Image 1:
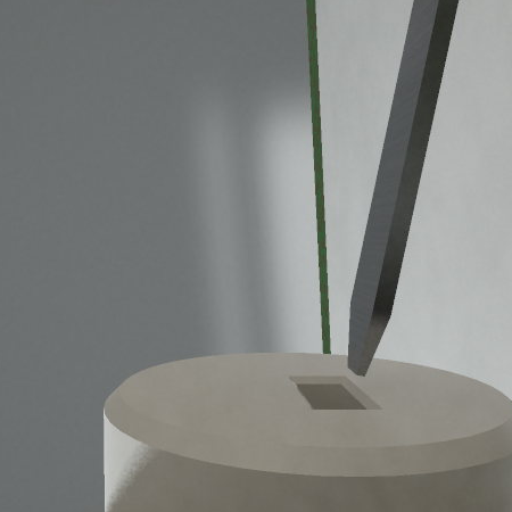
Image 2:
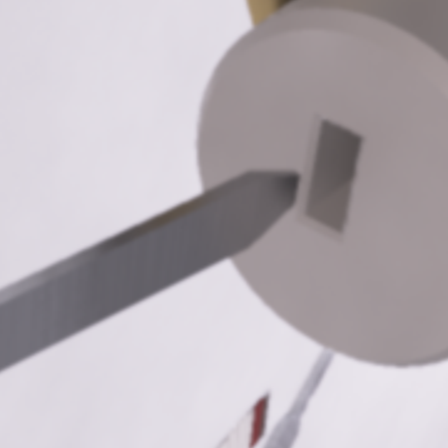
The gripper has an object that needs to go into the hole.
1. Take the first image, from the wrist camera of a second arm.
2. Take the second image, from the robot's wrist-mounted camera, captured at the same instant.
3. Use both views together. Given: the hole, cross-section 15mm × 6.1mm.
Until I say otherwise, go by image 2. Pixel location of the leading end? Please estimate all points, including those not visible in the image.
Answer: (295, 187)
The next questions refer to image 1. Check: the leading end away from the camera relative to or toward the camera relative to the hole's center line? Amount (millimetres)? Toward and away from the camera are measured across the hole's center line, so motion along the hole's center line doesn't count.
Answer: away, 2.6 mm
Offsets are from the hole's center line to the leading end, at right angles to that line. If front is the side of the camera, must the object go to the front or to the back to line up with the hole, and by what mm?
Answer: To the front, 2.6 mm.
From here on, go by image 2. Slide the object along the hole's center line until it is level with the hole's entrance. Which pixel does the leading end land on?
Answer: (304, 180)
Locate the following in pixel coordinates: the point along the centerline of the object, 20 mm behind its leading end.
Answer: (179, 244)
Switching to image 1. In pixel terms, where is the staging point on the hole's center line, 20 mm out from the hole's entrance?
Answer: (333, 226)
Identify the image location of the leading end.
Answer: (355, 371)
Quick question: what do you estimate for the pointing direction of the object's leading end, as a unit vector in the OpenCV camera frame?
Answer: [-0.18, 0.98, 0.08]
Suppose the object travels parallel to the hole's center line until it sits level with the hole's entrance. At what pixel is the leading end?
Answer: (355, 387)
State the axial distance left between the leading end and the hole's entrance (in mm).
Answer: 2.0 mm
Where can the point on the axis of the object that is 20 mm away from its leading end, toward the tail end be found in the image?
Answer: (389, 213)
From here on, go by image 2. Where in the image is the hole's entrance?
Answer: (328, 180)
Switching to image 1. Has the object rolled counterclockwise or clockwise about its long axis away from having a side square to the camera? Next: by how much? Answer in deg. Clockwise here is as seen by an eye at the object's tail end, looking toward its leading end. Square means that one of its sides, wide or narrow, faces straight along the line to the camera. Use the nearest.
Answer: counterclockwise, 15 degrees
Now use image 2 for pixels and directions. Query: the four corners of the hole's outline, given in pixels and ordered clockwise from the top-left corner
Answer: (318, 121), (358, 140), (338, 236), (300, 217)
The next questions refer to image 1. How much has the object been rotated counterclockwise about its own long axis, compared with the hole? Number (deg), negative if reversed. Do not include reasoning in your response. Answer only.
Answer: -1
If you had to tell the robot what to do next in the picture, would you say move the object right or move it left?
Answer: I'd say move it left.
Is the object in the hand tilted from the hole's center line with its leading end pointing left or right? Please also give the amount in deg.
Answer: left, 10 degrees
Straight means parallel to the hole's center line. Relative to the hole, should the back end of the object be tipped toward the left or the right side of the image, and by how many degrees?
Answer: Toward the left side, 10 degrees
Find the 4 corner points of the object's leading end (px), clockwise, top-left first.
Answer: (347, 366), (355, 368), (364, 376), (356, 374)
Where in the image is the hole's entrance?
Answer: (330, 390)
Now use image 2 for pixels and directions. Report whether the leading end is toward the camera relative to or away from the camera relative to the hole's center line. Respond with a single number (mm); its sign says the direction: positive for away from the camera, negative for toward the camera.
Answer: +3.5
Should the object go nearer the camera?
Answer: Yes
